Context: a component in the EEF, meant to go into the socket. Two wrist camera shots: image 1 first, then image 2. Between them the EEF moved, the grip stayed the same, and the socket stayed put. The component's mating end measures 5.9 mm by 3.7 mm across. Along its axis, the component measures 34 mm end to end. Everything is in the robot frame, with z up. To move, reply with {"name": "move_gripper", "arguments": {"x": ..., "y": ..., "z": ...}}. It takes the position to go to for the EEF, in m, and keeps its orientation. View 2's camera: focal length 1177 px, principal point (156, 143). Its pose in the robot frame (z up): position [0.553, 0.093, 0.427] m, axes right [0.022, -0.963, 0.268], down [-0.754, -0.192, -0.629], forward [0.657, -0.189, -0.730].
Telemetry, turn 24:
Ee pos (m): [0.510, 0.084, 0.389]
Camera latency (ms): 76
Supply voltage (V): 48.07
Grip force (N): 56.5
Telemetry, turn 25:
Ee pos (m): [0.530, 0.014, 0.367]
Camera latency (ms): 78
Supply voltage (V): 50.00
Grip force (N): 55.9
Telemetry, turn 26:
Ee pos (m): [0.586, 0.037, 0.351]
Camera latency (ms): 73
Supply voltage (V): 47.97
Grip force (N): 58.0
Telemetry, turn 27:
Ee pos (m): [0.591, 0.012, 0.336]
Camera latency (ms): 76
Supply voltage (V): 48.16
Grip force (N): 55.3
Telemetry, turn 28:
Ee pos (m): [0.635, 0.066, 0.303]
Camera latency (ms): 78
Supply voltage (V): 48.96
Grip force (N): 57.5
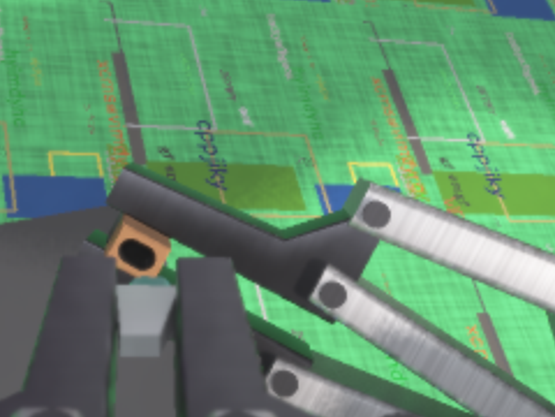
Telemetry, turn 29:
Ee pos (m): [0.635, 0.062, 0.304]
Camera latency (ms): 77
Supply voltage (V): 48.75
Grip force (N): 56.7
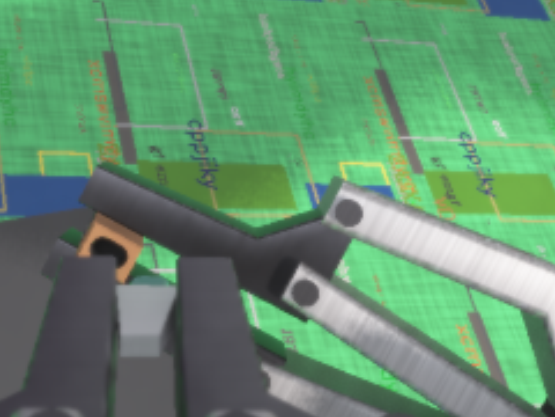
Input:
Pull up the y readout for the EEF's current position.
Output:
0.062 m
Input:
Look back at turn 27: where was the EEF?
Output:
[0.591, 0.012, 0.336]
